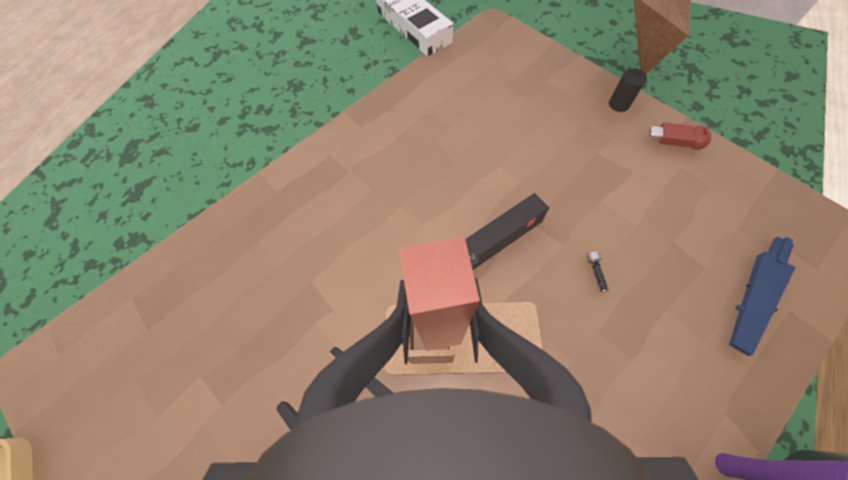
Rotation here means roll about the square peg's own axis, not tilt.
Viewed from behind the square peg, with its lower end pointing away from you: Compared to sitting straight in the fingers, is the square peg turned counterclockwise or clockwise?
counterclockwise

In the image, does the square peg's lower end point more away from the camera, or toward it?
away

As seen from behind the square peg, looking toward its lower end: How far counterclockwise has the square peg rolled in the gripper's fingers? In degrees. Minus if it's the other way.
+9

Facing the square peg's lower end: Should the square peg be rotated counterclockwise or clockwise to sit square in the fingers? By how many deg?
counterclockwise, 9 deg
